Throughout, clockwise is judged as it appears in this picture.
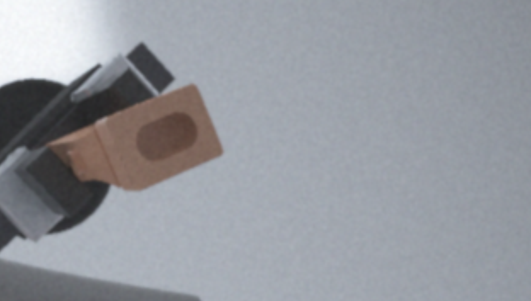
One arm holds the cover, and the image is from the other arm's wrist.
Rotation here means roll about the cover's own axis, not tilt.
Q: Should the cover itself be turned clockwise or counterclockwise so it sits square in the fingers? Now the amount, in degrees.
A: Counterclockwise, 19.9°
